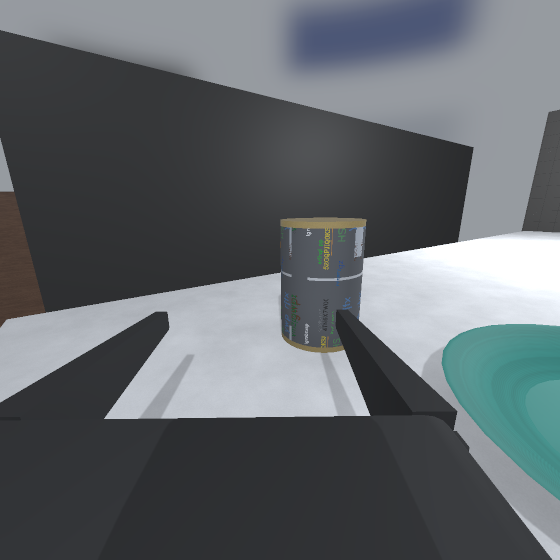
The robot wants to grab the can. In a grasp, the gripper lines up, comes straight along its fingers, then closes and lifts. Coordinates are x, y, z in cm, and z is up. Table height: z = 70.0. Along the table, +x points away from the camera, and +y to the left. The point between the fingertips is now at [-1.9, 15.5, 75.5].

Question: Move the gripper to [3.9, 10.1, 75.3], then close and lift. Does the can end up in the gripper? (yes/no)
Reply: no

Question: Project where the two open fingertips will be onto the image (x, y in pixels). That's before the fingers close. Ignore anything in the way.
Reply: [262, 293] and [387, 291]
